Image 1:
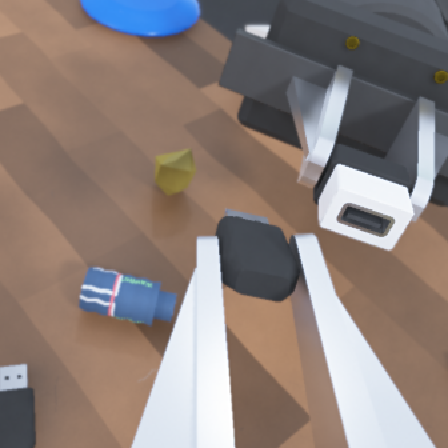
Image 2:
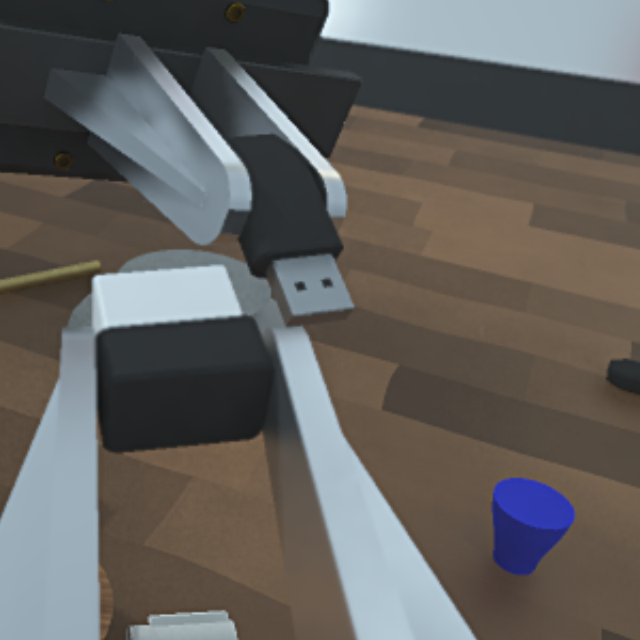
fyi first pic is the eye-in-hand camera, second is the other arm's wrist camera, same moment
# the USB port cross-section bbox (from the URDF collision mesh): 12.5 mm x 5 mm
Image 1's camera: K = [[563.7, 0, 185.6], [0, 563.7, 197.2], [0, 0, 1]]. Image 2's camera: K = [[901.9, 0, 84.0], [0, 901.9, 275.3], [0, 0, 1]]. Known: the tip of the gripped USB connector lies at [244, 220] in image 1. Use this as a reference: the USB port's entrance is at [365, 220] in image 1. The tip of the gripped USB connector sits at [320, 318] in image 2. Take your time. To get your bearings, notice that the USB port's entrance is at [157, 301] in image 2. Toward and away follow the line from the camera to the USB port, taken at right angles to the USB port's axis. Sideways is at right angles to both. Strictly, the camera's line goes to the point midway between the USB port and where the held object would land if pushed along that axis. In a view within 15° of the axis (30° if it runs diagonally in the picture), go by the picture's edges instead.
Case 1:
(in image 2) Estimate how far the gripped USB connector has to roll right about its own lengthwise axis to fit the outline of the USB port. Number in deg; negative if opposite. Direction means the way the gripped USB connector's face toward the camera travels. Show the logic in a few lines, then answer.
Across its tip, its midline runs from [289, 322] to [350, 314]
Matched to the USB port, that would run from [288, 323] to [351, 312]
So it's rolled about 4° right
Answer: -4
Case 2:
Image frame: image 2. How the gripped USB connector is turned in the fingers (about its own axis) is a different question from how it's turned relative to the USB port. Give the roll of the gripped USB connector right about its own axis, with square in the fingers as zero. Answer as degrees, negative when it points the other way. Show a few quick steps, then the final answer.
Across its tip, its midline runs from [289, 322] to [350, 314]
Square in the fingers, that would run from [293, 317] to [346, 318]
So it's rolled about 14° left
Answer: -14
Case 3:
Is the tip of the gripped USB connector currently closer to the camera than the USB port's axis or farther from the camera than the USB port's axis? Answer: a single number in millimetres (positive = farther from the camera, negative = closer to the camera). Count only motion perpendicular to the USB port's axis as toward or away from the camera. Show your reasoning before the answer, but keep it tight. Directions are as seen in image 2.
Image 2: tip at [320, 318], USB port at [157, 301]
Image 1: tip at [244, 220], USB port at [365, 220]
Let g be the gap along the axis, d the offset away from image 2's camera, and s the offset to the right in image 2
s ≈ 24.9 mm
In image 2 it looks -10.5 mm out along the axis: 0.69 g - 0.71 d + 0.09 s = -10.5
In image 1 it looks -3.8 mm out along the axis: 0.56 g + 0.5 d - 0.66 s = -3.8
Solving: g = 3.5 mm, d = 21.3 mm
Answer: 21.3
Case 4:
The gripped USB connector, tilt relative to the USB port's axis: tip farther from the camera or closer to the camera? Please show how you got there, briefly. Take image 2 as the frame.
Tip at [320, 318]
30 mm back along its center line: [267, 187]
If it were straight, that would be at [273, 217]
The difference has a component of 35.3 px closer to the camera
At about 3.82 px/mm, that's 35.3 / 3.82 = 9.2 mm
Its rear end leans asin(9.2 / 30) = 18° that way, so its tip points farther from the camera
Answer: farther
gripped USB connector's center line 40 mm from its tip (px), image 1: [262, 284]
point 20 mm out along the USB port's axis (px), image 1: [371, 265]
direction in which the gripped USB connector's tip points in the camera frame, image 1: [0.01, -0.30, 0.95]
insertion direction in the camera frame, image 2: [0.12, 0.65, -0.75]
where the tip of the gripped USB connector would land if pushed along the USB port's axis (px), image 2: [327, 332]
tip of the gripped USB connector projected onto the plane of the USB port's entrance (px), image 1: [245, 213]
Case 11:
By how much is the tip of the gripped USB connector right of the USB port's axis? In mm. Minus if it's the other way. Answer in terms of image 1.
-32.7
